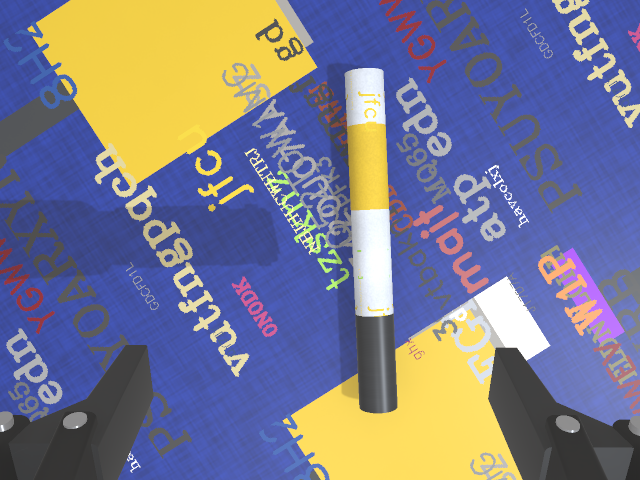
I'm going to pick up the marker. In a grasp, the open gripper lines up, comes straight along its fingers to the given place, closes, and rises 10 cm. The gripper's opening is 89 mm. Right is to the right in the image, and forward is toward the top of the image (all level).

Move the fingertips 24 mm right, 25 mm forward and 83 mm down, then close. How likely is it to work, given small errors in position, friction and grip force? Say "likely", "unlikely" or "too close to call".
unlikely

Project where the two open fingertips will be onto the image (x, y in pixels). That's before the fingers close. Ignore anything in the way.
[269, 252] and [490, 254]
